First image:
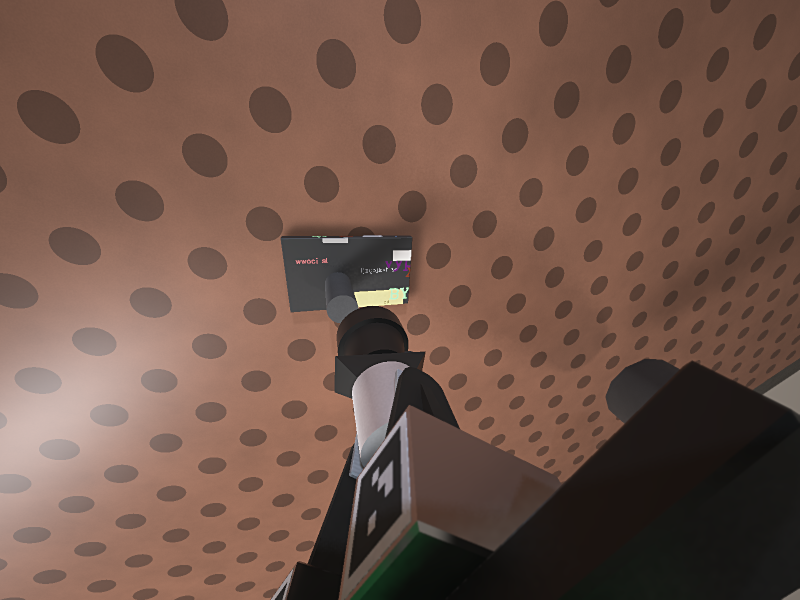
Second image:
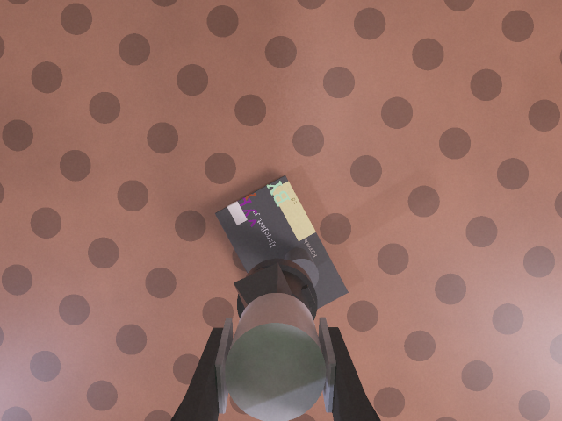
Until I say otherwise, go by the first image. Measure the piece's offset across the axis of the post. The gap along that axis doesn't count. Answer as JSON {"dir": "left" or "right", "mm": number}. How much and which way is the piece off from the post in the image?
{"dir": "right", "mm": 10.6}

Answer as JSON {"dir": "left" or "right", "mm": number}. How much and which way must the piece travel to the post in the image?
{"dir": "left", "mm": 10.6}

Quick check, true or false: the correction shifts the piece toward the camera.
False

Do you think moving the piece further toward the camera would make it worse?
Yes
